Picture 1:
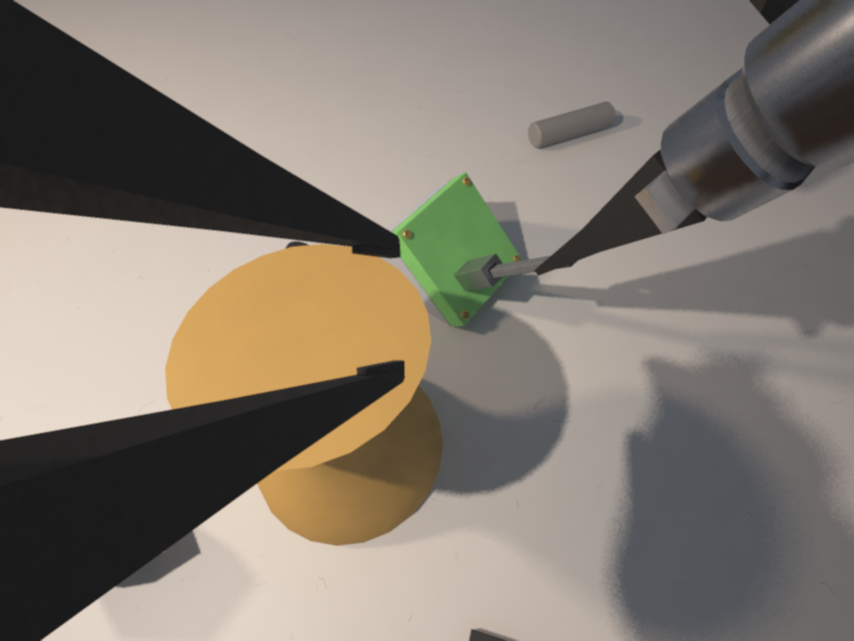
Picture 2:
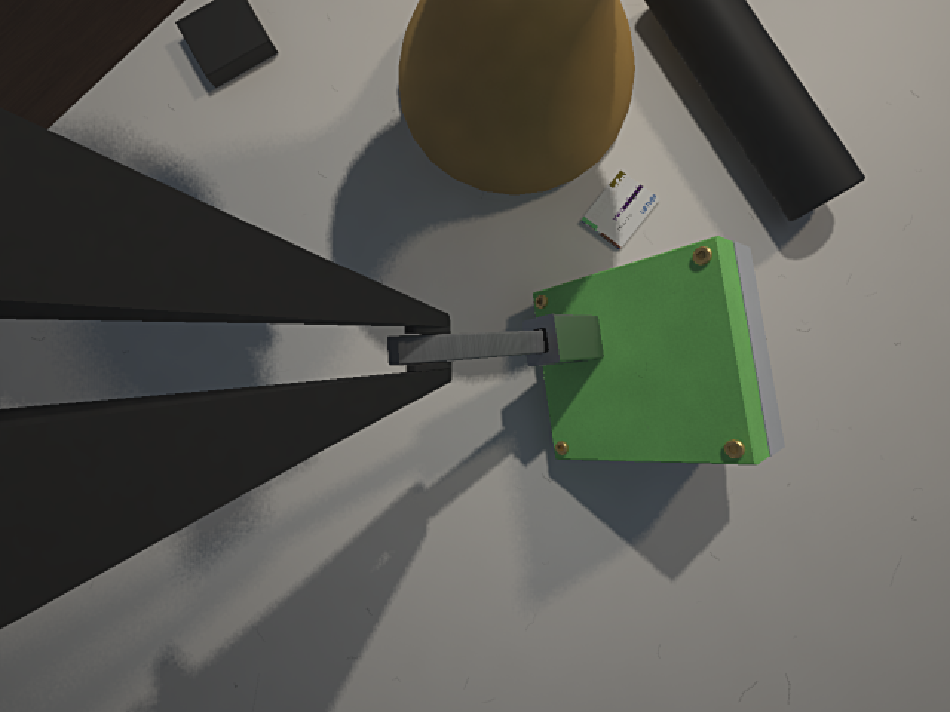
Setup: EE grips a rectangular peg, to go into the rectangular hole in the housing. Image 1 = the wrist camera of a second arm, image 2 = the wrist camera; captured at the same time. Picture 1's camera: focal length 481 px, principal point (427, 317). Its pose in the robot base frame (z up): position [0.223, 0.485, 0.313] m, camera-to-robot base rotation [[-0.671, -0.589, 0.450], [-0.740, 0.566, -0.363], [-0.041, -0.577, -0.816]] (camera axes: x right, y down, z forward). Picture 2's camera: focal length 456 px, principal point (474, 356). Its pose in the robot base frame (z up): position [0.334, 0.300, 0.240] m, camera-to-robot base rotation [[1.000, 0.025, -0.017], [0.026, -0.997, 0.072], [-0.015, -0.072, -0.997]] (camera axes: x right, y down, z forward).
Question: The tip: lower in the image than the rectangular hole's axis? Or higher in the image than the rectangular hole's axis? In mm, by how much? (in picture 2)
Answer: 0.3 mm lower
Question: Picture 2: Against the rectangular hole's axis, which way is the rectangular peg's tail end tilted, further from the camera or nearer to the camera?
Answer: further
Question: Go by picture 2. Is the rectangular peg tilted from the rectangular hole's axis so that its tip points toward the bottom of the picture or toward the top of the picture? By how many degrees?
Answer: 1° up
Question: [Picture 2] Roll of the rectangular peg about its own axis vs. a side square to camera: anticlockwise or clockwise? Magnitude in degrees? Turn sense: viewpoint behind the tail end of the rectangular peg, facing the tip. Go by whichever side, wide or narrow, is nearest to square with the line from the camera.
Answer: 1° clockwise
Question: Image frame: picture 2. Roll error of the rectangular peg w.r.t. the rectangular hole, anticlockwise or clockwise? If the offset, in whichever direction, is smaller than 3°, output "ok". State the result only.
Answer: clockwise
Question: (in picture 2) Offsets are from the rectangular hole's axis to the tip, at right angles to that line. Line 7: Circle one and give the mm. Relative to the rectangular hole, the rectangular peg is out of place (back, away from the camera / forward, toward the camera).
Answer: Back, away from the camera, 1.1 mm
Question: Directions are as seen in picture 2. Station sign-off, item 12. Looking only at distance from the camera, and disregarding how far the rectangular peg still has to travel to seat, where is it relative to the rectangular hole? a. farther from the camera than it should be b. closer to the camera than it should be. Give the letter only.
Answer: a
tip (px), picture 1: (495, 271)
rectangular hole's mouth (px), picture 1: (494, 270)
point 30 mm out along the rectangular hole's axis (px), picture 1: (526, 263)
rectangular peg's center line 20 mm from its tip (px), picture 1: (517, 267)
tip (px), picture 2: (537, 341)
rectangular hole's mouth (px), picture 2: (540, 340)
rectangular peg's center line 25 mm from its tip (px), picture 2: (489, 344)
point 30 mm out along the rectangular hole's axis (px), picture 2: (483, 342)
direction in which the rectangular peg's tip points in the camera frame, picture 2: [0.75, -0.06, 0.66]
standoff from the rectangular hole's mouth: 0.3 mm
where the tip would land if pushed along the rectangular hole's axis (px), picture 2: (538, 341)
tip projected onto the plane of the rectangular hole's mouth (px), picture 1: (495, 271)
